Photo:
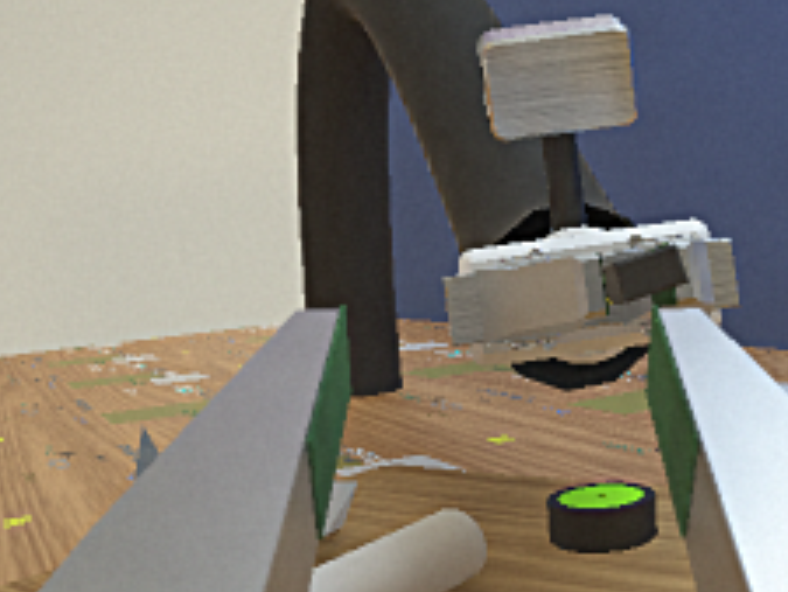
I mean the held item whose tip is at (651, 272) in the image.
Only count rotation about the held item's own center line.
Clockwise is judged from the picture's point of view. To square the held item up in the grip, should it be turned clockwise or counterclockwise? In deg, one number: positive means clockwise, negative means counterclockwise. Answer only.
9.8

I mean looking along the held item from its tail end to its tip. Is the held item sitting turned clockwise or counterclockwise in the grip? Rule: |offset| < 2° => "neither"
clockwise

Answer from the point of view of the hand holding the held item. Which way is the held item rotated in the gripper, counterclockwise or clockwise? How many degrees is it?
clockwise, 9.8°

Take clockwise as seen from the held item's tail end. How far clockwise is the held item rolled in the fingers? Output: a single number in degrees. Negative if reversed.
9.8
